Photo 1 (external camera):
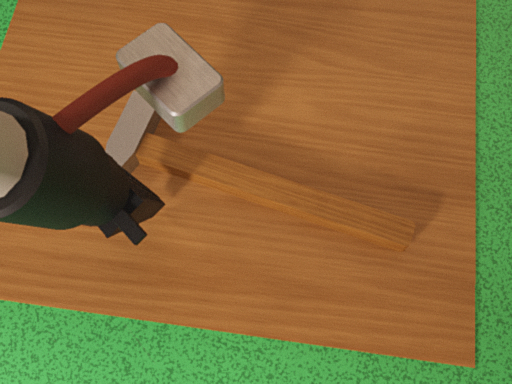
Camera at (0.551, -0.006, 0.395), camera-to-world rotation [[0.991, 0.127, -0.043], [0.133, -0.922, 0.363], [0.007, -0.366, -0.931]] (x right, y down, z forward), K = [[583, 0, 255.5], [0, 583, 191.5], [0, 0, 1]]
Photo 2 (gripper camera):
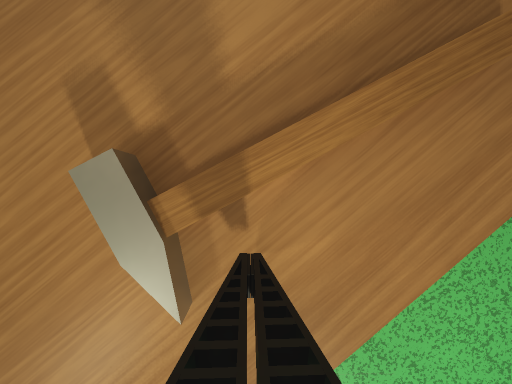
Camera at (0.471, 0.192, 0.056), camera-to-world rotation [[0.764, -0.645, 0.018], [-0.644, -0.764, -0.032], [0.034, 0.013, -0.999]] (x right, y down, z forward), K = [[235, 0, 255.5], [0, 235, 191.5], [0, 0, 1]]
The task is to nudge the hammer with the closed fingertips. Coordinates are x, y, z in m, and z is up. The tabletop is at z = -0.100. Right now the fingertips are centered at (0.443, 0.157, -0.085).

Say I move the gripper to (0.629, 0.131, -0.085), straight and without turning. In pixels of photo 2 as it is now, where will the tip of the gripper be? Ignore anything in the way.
(506, 100)

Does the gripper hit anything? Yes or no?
No
